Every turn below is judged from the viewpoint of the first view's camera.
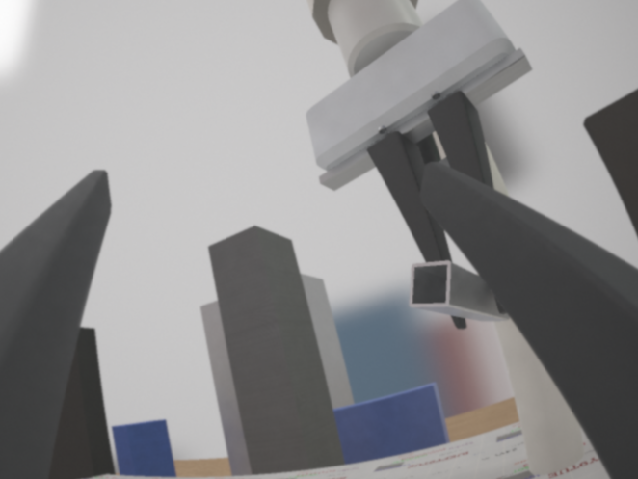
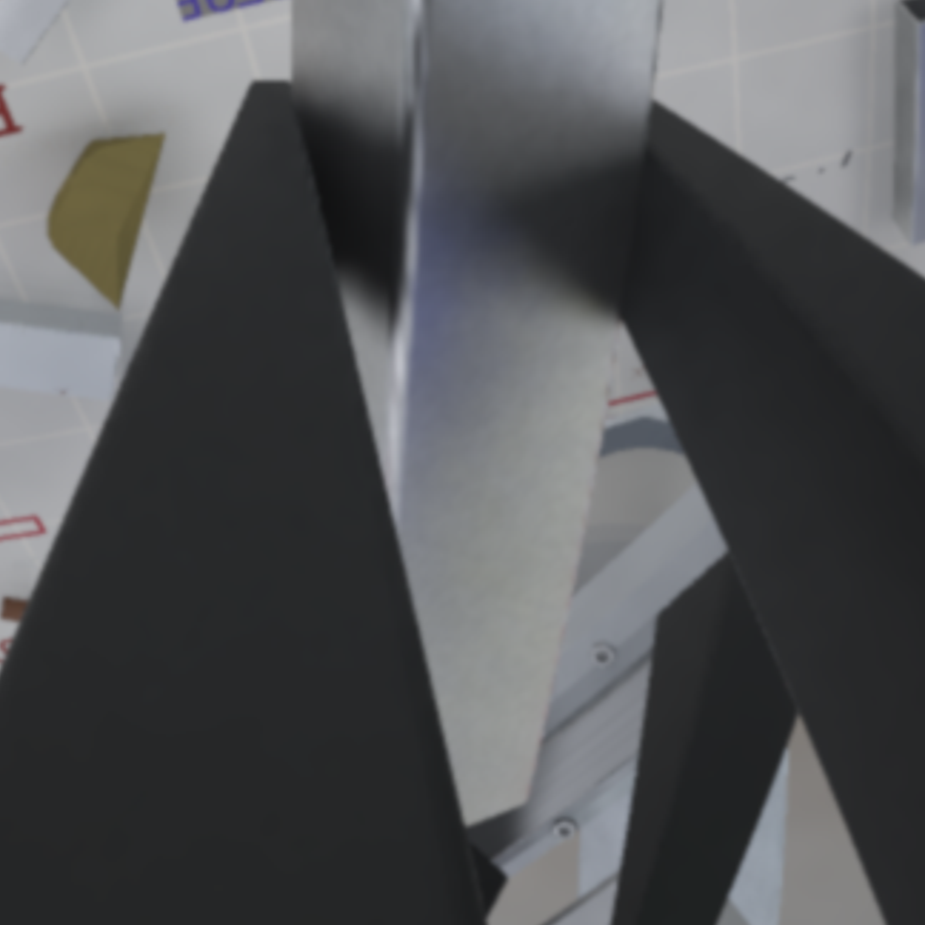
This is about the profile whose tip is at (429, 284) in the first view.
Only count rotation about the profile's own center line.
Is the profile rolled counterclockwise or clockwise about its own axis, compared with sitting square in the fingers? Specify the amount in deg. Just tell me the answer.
clockwise, 18 degrees
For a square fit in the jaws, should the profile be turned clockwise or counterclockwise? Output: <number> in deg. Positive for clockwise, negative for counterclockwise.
-18
